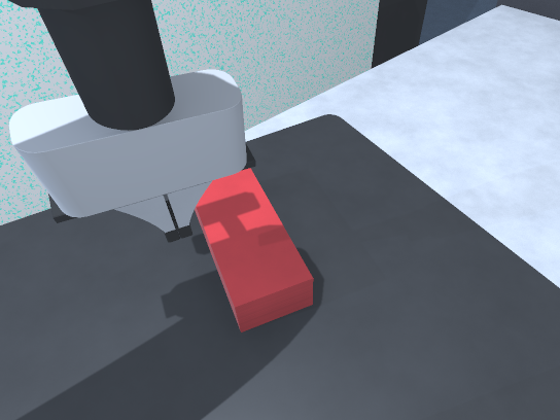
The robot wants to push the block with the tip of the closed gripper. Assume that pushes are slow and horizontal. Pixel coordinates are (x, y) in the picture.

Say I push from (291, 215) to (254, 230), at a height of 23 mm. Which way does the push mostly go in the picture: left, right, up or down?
left

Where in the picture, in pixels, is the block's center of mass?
(244, 236)

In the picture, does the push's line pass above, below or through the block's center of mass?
Through it

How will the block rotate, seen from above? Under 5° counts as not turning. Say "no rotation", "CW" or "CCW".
no rotation
